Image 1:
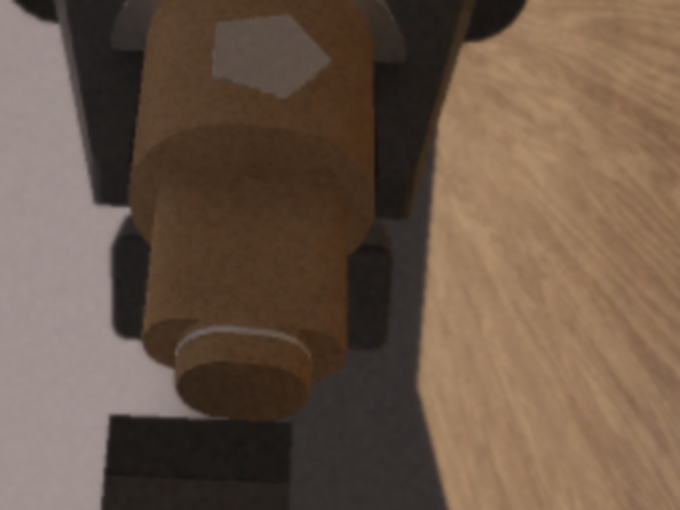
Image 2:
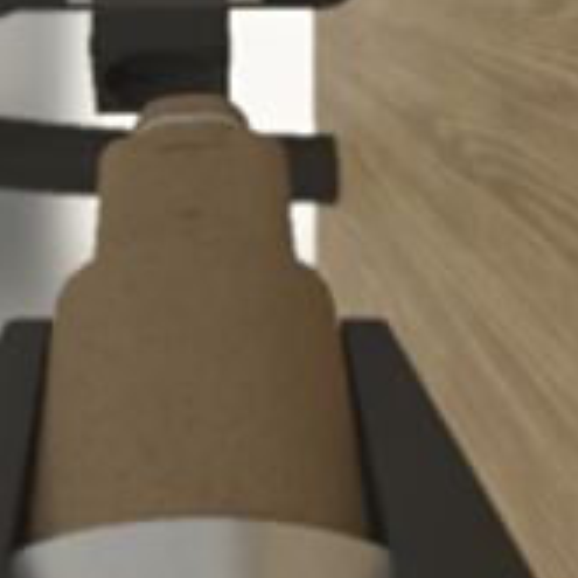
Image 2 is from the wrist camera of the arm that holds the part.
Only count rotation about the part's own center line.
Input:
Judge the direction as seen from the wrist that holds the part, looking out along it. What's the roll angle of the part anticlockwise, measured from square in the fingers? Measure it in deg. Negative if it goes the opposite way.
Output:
4.5
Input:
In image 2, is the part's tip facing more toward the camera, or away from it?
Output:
Away
